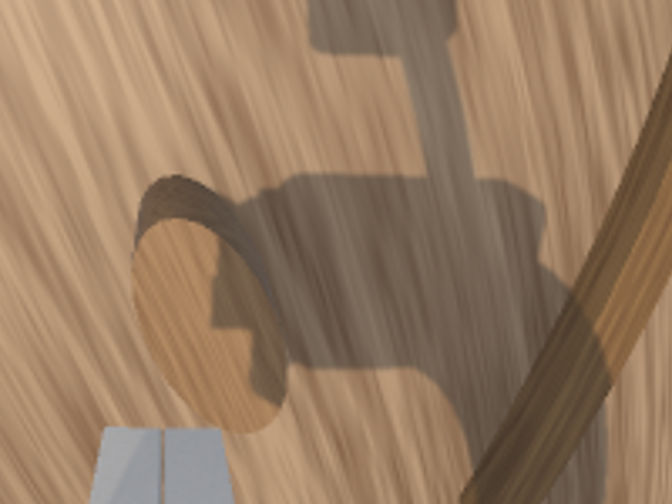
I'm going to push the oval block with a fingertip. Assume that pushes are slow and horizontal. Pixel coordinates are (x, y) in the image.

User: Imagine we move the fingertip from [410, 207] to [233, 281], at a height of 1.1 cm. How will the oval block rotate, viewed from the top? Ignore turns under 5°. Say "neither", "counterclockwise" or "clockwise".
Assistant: neither
